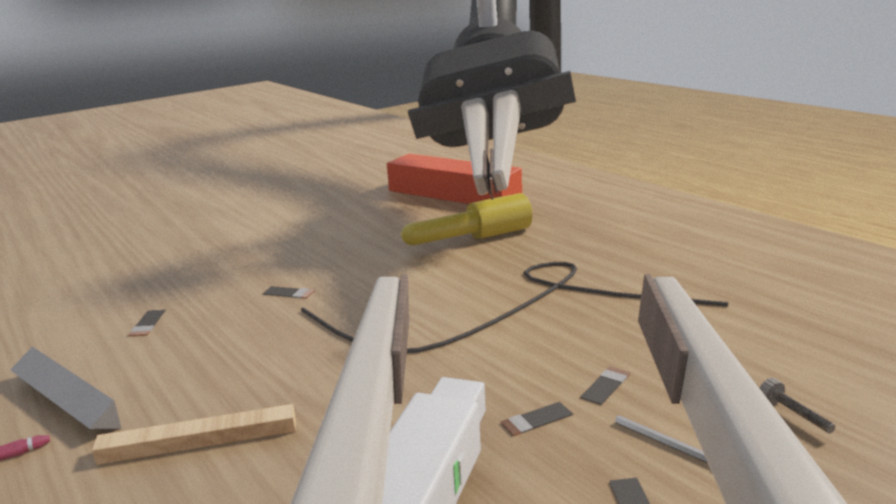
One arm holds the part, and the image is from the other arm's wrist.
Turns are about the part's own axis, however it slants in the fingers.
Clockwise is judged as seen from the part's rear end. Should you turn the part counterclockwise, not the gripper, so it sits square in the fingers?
no
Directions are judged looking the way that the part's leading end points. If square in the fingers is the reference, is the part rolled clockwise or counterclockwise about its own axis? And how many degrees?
counterclockwise, 9.3°
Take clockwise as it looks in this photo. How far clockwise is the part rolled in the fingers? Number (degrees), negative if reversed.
9.3
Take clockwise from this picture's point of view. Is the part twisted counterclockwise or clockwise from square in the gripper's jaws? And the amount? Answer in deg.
clockwise, 9.3°
